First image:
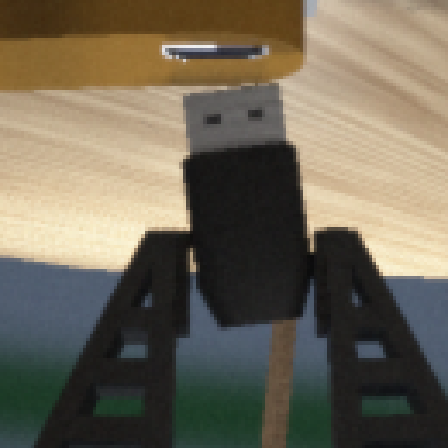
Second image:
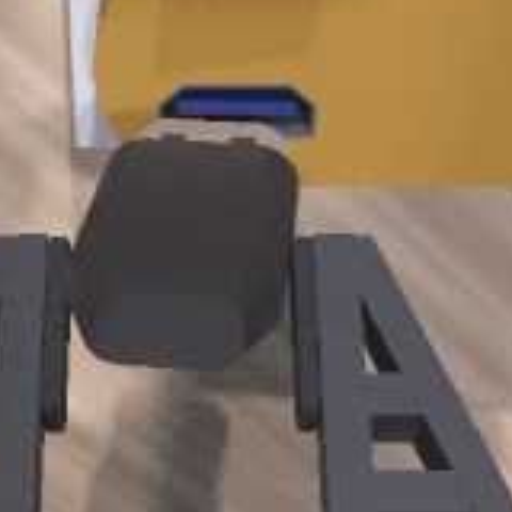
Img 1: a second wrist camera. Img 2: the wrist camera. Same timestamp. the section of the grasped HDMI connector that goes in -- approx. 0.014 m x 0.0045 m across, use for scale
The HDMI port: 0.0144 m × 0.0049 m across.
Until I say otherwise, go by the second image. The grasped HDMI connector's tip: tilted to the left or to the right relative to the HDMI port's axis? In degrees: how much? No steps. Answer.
right, 7°

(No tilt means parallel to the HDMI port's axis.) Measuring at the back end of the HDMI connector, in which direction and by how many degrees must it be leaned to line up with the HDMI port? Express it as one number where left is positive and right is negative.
-7°

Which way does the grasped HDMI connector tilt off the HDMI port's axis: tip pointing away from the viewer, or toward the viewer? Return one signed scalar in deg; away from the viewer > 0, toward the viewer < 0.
4

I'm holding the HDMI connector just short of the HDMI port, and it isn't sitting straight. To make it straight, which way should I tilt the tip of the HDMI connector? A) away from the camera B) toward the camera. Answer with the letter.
B

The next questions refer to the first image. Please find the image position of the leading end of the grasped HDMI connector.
(230, 91)

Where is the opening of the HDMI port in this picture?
(215, 52)

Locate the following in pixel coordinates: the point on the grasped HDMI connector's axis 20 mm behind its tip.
(248, 227)

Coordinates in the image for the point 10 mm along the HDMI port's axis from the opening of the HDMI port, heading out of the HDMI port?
(214, 117)

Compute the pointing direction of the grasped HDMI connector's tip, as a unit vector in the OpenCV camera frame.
[-0.13, -0.99, 0.00]

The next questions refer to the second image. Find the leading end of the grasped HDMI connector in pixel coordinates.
(213, 143)

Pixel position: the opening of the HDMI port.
(237, 111)

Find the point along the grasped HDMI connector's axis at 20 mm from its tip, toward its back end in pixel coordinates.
(186, 243)

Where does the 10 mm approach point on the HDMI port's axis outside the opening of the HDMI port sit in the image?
(240, 161)

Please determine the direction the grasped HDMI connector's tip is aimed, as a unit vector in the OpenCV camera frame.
[0.10, -0.50, 0.86]

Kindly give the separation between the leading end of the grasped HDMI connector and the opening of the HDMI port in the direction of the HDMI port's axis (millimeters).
6.1 mm

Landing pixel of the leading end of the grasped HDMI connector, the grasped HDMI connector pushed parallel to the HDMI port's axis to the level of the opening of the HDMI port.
(212, 113)

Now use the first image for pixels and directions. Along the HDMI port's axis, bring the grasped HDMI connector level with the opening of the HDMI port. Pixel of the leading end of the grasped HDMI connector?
(231, 52)

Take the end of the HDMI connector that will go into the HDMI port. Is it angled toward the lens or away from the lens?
Toward the lens

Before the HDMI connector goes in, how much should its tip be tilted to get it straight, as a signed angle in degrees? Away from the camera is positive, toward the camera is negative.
+3°
